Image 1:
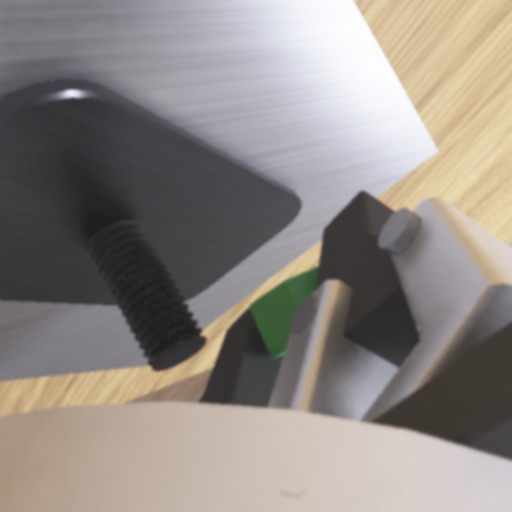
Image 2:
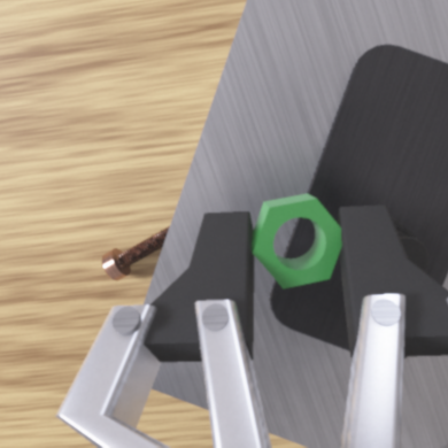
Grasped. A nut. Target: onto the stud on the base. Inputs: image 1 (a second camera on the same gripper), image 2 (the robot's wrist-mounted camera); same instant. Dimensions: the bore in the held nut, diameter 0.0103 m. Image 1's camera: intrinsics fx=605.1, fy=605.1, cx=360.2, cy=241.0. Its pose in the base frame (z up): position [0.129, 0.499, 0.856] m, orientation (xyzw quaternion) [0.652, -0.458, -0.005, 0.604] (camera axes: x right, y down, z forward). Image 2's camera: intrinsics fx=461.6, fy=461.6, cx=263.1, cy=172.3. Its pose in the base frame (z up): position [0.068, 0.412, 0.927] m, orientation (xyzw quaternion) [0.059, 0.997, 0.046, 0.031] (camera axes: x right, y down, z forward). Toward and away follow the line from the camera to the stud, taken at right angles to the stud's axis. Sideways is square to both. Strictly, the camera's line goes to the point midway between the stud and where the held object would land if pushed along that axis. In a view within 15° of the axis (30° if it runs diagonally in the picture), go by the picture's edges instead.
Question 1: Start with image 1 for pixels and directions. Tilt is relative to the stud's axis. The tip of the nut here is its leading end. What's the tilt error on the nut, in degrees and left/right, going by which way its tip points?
7° right

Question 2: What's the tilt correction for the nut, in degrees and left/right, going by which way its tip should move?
7° left

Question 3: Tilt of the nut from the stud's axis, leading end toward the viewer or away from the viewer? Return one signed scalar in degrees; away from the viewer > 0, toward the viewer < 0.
-8

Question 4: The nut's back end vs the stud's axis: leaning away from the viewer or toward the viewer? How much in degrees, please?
away, 8 degrees

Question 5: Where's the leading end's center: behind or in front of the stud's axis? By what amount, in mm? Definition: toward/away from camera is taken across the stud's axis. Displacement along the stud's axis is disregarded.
in front, 12 mm

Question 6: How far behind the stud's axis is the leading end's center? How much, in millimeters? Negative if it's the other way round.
-12

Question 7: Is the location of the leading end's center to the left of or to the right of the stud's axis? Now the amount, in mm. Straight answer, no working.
right, 22 mm

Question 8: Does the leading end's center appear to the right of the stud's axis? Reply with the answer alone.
yes

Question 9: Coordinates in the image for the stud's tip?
[180, 355]

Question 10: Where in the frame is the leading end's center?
[305, 279]

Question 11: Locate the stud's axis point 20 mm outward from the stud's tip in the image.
[242, 466]

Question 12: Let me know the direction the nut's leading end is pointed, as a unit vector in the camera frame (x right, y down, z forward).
[-0.43, -0.89, 0.16]

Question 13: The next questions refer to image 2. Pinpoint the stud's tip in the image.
[406, 258]

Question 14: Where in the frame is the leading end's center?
[291, 234]

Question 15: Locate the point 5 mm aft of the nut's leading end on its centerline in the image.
[296, 239]

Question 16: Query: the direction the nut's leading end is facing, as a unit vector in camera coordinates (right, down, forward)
[-0.13, -0.07, 0.99]

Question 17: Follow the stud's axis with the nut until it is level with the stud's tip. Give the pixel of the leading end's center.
[291, 231]

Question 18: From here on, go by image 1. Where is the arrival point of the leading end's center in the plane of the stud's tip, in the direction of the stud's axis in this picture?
[294, 261]

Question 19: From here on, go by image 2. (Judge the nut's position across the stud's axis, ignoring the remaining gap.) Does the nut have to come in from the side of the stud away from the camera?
No
